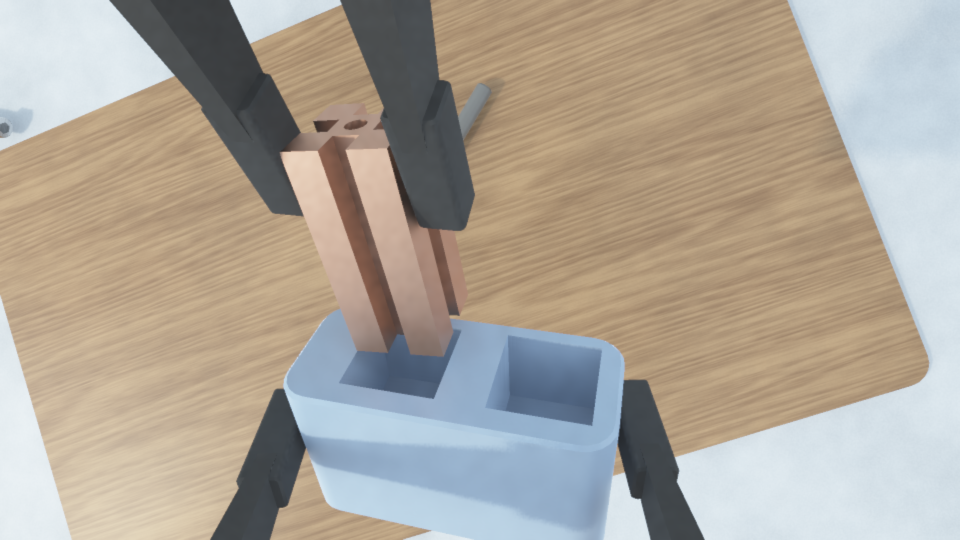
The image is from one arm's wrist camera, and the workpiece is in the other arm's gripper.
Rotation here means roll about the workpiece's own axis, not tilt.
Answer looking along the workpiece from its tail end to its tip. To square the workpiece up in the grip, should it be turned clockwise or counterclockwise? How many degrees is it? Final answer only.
0°

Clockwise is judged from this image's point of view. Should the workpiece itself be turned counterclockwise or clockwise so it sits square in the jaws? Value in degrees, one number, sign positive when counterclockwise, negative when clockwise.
0
